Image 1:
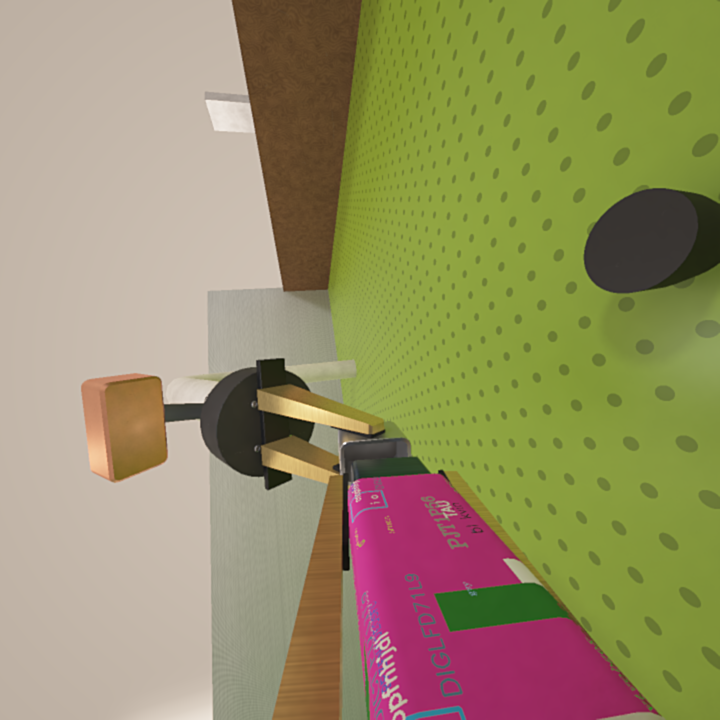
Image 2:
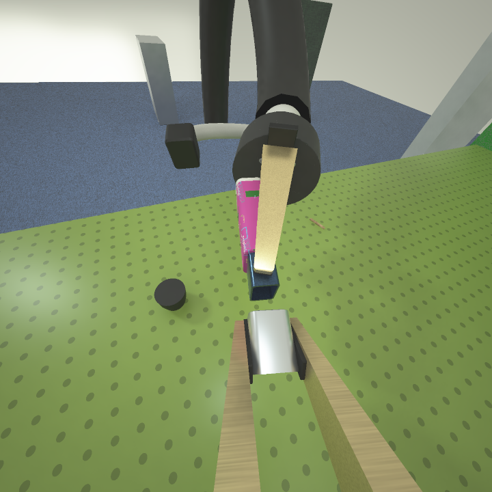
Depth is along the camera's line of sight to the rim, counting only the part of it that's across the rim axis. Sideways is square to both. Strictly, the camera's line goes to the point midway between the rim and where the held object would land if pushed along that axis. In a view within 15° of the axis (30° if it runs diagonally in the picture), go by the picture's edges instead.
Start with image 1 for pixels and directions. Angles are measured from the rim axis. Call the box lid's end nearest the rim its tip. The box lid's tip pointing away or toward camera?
away
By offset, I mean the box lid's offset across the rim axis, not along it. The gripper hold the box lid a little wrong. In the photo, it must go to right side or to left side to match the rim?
Right side
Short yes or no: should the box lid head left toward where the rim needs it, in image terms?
No
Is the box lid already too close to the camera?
Yes
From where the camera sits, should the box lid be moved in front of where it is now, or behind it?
behind
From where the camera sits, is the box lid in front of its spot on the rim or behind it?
in front
